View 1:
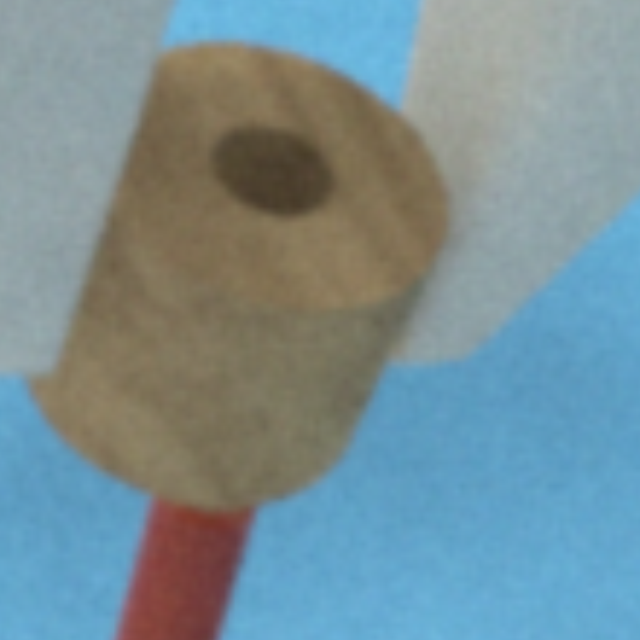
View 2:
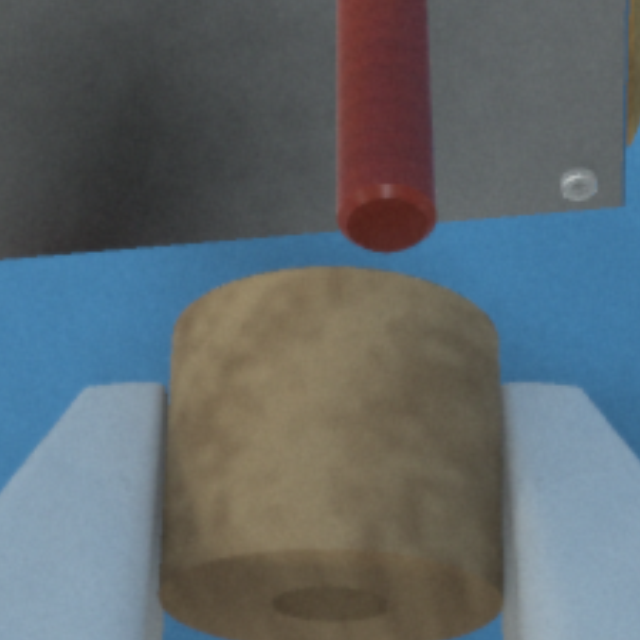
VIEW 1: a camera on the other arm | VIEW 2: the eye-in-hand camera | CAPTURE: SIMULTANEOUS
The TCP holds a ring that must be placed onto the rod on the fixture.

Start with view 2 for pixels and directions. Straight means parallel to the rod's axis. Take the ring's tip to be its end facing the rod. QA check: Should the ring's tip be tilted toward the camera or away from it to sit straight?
The tip should be tilted 13° away from the camera.

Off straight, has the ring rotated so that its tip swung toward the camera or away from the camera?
Toward the camera

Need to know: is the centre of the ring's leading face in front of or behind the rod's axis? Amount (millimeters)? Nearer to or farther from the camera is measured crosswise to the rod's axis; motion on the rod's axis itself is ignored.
Behind, 0.5 mm

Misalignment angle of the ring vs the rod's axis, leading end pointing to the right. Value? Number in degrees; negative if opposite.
1
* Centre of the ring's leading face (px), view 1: [191, 373]
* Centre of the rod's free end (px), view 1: [208, 487]
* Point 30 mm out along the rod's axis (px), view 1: [315, 95]
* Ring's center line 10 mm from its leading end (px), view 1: [234, 266]
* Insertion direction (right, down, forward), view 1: [-0.29, 0.81, 0.51]
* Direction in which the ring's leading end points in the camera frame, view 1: [-0.36, 0.66, 0.66]
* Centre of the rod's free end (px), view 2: [387, 225]
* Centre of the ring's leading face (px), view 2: [335, 341]
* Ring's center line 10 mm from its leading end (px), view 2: [333, 481]
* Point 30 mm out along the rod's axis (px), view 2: [395, 599]
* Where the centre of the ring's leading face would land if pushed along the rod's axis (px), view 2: [335, 231]
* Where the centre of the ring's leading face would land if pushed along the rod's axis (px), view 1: [159, 495]

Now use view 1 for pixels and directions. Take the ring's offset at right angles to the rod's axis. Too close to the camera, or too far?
Too close.

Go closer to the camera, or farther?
Farther.
